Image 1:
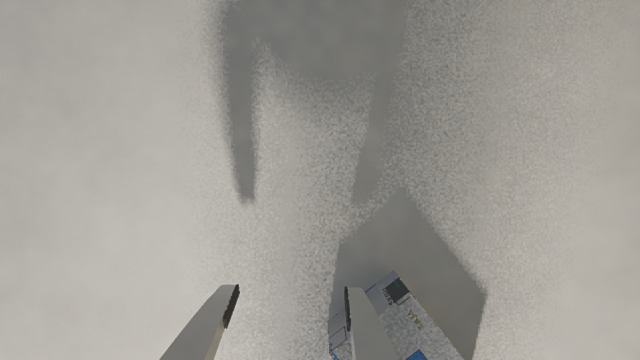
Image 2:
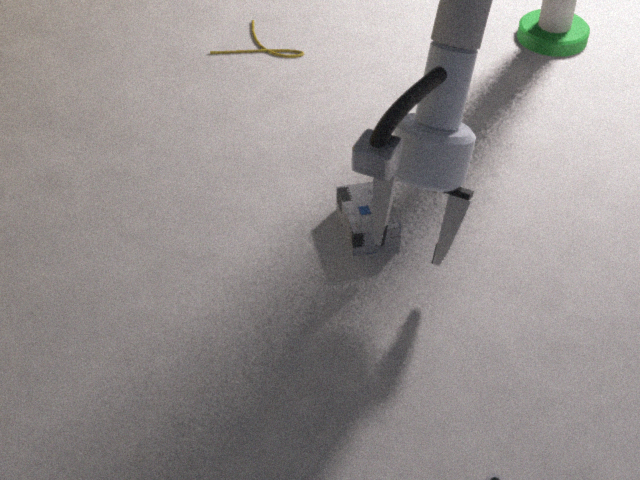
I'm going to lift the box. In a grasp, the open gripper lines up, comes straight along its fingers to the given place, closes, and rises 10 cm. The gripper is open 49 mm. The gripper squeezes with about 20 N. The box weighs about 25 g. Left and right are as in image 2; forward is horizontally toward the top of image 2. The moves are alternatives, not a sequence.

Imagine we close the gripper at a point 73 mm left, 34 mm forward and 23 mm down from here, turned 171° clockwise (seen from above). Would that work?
No

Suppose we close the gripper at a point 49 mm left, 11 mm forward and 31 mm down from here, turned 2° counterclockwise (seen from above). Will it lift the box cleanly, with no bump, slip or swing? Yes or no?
No
